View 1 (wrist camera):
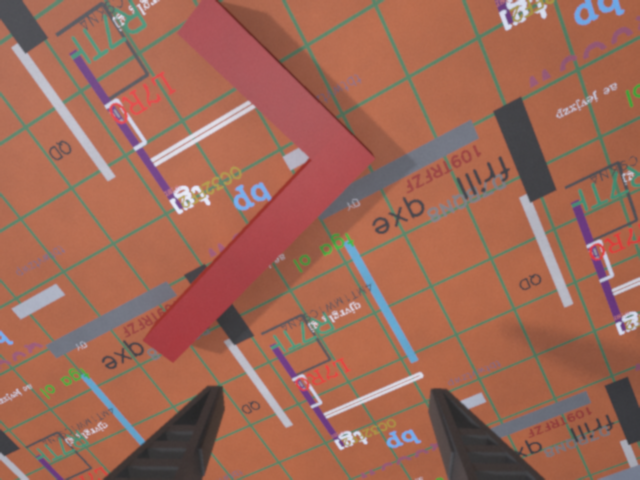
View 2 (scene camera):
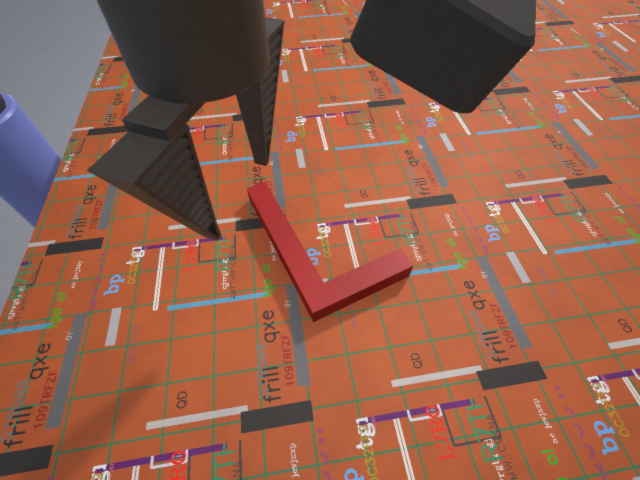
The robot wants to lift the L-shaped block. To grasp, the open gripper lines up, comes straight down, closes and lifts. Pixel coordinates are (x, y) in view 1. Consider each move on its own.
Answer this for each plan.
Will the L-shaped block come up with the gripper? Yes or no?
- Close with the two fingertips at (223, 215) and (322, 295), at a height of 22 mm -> No
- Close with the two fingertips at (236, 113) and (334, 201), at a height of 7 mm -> Yes
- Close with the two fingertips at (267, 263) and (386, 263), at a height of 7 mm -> No
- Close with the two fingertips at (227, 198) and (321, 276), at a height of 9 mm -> Yes
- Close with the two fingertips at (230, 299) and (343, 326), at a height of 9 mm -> No
